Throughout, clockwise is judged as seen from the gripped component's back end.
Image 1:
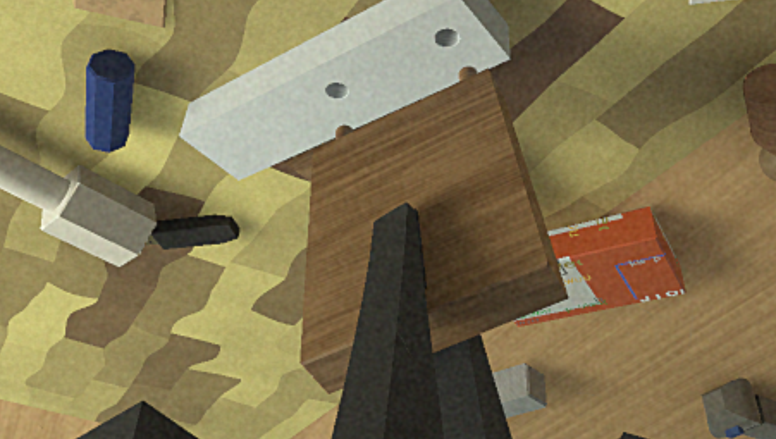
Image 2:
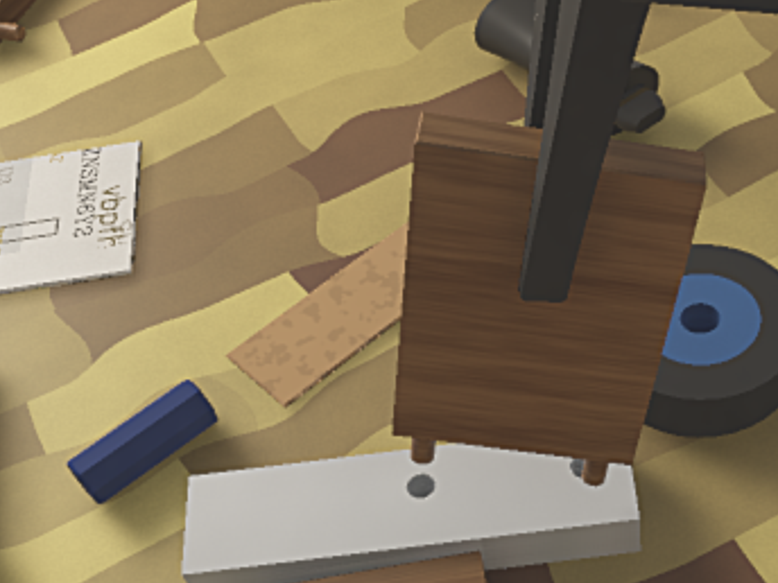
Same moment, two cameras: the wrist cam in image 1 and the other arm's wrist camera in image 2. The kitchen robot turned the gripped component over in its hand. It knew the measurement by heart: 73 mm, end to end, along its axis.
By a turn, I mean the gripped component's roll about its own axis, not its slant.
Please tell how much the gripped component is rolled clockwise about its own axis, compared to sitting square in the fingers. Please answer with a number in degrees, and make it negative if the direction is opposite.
8

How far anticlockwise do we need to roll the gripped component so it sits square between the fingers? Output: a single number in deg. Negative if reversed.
8
